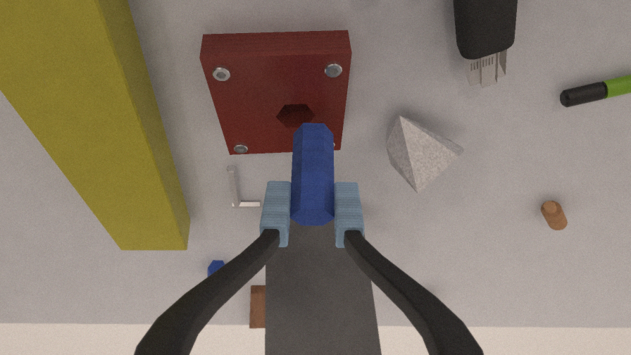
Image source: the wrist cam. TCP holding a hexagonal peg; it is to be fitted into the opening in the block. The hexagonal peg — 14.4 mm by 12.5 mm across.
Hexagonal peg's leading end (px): (313, 134)
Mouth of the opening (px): (295, 116)
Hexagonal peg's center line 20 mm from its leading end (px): (312, 182)
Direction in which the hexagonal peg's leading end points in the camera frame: [0.01, -0.86, 0.51]
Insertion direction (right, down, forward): [-0.06, -0.85, 0.53]
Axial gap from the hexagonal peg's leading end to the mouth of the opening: 7 mm
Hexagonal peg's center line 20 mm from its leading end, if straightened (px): (317, 181)
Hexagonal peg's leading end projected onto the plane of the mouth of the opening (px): (312, 118)
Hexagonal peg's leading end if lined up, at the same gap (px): (296, 131)
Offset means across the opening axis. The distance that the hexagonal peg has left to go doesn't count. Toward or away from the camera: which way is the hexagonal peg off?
Away from the camera
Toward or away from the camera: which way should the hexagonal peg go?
Toward the camera
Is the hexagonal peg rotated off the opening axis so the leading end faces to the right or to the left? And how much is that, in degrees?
4.1° right
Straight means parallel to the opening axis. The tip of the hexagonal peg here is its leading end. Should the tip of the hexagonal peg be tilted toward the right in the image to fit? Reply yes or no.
no
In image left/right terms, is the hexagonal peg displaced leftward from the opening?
No
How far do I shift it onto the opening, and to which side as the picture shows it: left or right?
6 mm to the left
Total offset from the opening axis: 6 mm
